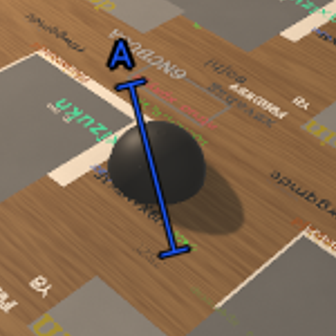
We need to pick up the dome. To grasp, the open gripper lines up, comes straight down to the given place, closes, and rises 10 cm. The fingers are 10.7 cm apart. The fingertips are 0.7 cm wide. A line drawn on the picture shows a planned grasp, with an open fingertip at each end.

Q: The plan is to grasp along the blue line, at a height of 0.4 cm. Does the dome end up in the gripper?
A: Yes
